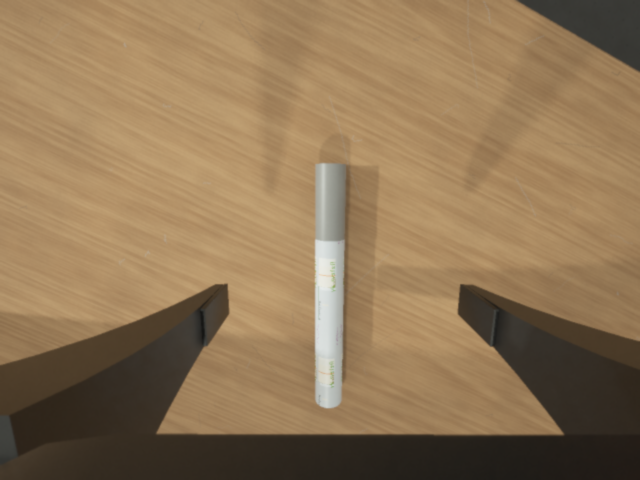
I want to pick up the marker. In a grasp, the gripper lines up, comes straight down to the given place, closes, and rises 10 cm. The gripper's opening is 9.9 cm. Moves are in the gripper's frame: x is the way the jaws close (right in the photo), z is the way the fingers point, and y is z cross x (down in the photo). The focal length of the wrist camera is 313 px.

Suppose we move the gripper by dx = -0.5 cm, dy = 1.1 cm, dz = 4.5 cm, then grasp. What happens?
It's held firmly, and lifts cleanly.
